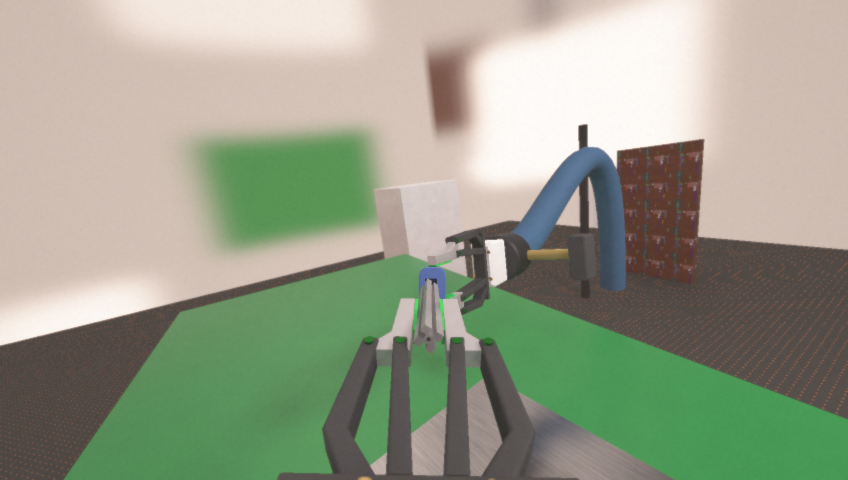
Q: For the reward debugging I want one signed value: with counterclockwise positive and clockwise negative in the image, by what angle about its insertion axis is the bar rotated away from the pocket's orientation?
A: -32°

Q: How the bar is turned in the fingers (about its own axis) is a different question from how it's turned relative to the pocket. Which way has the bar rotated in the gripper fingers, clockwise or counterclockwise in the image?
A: Clockwise

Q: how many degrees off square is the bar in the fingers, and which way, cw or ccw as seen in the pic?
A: 32° cw

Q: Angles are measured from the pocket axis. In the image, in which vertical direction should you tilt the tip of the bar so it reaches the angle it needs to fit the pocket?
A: Down

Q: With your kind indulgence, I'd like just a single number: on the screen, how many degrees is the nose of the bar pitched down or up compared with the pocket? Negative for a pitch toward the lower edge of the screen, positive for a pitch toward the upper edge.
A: +9°

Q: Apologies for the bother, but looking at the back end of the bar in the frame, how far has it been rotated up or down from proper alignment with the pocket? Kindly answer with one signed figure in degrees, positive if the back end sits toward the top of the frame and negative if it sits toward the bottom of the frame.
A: -9°

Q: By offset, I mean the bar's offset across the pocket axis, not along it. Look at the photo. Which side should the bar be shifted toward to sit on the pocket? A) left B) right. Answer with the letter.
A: B

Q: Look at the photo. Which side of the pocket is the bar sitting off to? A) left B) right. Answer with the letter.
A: A

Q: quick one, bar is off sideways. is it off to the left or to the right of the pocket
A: to the left
